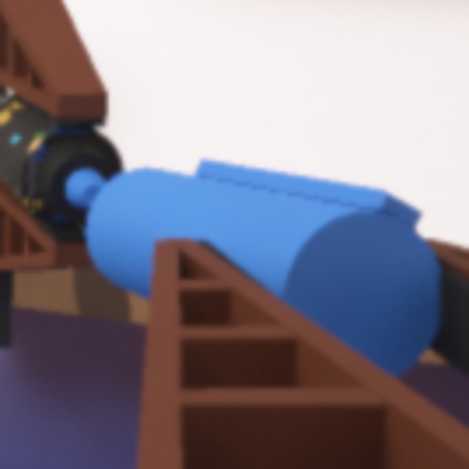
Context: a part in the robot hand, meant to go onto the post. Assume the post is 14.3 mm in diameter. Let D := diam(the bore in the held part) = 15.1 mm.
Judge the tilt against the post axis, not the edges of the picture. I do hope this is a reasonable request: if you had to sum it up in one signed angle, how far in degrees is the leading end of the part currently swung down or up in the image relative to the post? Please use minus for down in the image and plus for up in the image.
-6°

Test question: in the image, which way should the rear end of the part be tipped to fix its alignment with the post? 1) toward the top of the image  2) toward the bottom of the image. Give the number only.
2

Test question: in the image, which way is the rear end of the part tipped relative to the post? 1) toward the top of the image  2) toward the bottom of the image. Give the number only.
1

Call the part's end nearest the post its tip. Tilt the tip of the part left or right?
Right

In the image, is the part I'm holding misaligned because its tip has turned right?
No

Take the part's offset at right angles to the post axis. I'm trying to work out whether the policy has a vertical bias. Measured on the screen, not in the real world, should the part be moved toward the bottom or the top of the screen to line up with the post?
Bottom

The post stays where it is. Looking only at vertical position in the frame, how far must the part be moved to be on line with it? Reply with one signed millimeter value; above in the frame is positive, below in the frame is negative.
-2 mm
